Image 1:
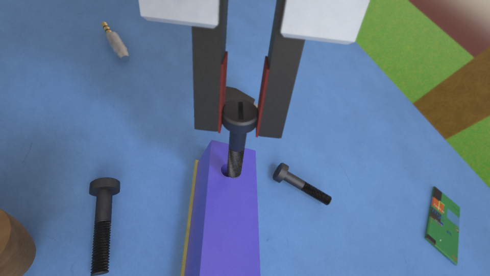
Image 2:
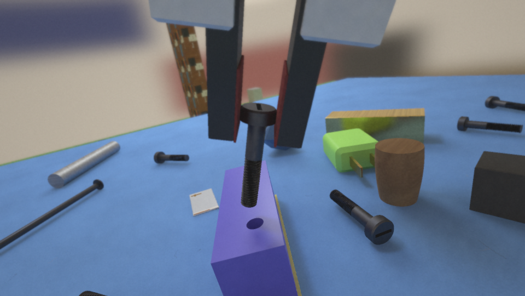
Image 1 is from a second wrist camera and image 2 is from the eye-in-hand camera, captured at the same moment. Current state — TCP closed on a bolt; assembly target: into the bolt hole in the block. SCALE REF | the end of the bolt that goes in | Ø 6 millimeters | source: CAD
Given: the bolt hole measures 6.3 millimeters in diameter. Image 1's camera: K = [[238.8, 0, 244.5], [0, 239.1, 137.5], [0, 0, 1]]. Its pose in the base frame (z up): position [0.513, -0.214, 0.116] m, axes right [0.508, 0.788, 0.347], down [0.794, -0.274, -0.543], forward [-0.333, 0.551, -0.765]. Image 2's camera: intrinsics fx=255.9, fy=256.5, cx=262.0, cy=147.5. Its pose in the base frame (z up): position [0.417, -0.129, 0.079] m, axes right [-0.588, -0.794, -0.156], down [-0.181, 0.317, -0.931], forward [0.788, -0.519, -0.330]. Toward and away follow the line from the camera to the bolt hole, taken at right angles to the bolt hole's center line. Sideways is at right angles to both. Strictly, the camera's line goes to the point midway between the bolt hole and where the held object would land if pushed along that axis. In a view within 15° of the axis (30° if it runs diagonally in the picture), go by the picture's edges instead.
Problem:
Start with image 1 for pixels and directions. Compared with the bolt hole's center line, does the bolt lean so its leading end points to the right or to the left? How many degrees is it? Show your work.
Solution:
Leading end at [234, 172]
30 mm back along its center line: [239, 122]
If it were straight, that would be at [270, 133]
The difference has a component of 29.9 px to the left
At about 3.1 px/mm, that's 29.9 / 3.1 = 9.6 mm
Its back end leans asin(9.6 / 30) = 19° that way, so its leading end points to the right
Final answer: 19 degrees right
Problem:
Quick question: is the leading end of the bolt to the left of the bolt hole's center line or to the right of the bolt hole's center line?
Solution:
right
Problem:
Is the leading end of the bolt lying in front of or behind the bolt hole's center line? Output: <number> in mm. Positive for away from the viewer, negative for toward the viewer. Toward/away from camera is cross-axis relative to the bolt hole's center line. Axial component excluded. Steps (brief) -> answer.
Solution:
Image 1: leading end at [234, 172], bolt hole at [227, 170]
Image 2: leading end at [248, 203], bolt hole at [254, 223]
Let g be the gap along the axis, d the offset away from image 1's camera, and s the offset to the right in image 1
s ≈ 2.6 mm
In image 1 it looks 1.1 mm out along the axis: 0.56 g + 0.83 d - 0.02 s = 1.1
In image 2 it looks 7.4 mm out along the axis: 0.82 g - 0.42 d + 0.39 s = 7.4
Solving: g = 6.3 mm, d = -2.9 mm
Final answer: -2.9
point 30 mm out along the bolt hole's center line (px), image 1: [259, 134]
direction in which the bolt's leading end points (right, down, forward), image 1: [-0.09, 0.64, 0.76]
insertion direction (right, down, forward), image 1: [-0.42, 0.53, 0.74]
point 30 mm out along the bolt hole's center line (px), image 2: [231, 145]
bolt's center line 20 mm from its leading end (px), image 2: [254, 152]
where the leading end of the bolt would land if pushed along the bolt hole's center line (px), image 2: [253, 217]
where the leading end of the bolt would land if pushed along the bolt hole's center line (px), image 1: [228, 178]
